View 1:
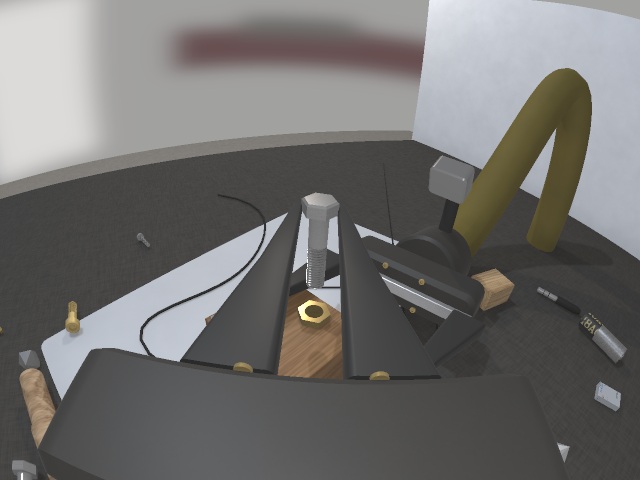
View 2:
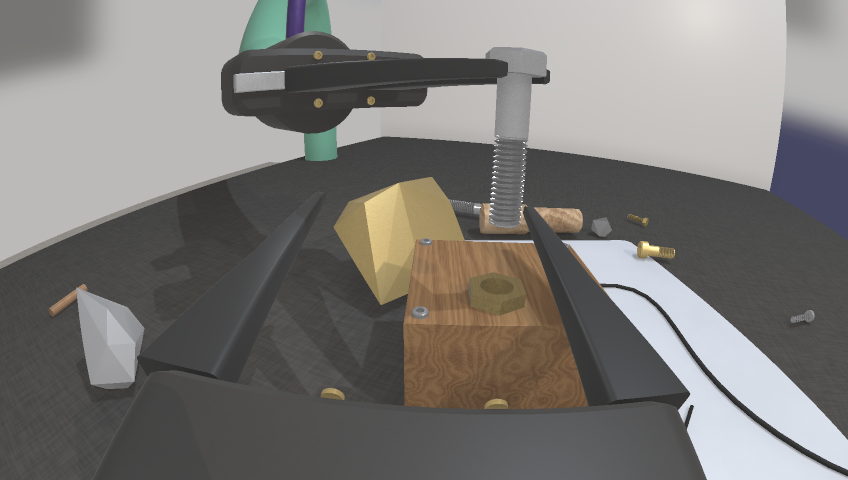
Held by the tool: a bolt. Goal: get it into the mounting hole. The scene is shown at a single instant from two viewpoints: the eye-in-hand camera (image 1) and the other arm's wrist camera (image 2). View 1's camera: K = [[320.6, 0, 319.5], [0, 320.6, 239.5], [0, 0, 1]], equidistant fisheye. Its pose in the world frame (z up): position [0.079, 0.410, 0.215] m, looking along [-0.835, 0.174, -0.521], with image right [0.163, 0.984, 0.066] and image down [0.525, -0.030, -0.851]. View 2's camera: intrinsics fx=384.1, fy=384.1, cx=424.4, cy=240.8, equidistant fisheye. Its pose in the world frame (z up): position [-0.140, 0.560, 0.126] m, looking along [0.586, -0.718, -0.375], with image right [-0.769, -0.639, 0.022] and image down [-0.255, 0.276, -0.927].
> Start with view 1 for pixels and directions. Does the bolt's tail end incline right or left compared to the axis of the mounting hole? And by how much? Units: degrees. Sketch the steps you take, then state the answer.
Tip at [315, 283]
50 mm back along its center line: [319, 216]
If it were straight, that would be at [320, 215]
The difference has a component of 0.7 px left
At about 1.75 px/mm, that's 0.7 / 1.75 = 0.4 mm
Its tail end leans asin(0.4 / 50) = 0° that way
Answer: 0°
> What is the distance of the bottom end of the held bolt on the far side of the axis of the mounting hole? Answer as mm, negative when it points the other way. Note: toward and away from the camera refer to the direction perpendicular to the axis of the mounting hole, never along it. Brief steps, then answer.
View 1: tip at [315, 283], mounting hole at [314, 311]
View 2: tip at [504, 222], mounting hole at [497, 286]
Let g be the gap along the axis, d the offset away from view 1's camera, and s the offset to the right in view 1
s ≈ -0.7 mm
In view 1 it looks 17.9 mm out along the axis: 0.72 g + 0.7 d = 17.9
In view 2 it looks 22.8 mm out along the axis: 0.88 g - 0.29 d - 0.37 s = 22.8
Solving: g = 25.4 mm, d = -0.6 mm
Answer: -0.6
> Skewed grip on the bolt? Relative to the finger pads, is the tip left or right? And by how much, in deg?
0°
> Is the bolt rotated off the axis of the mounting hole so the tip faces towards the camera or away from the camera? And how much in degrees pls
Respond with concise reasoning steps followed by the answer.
Tip at [315, 283]
50 mm back along its center line: [319, 216]
If it were straight, that would be at [320, 215]
The difference has a component of 0.3 px towards the camera
At about 0.8 px/mm, that's 0.3 / 0.8 = 0.4 mm
Its tail end leans asin(0.4 / 50) = 0° that way
Answer: 0°
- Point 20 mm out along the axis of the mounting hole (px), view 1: [315, 289]
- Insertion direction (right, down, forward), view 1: [-0.07, 0.85, 0.52]
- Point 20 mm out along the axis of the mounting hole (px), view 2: [502, 237]
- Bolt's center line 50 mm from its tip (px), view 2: [514, 81]
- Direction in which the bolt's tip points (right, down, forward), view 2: [-0.02, 0.93, 0.37]
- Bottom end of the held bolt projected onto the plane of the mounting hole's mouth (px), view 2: [497, 285]
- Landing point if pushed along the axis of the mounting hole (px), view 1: [313, 311]
